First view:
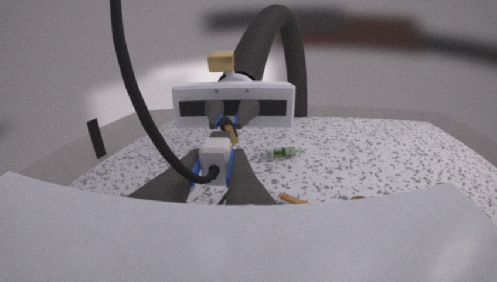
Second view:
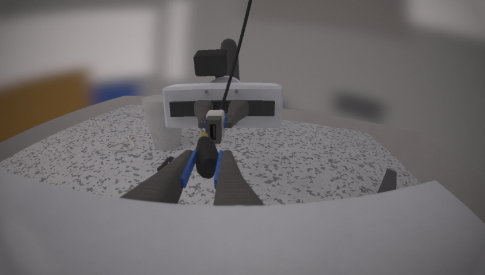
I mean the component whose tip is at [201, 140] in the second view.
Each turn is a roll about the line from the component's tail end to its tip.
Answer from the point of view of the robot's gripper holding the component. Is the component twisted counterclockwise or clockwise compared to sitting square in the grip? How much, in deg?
clockwise, 20°
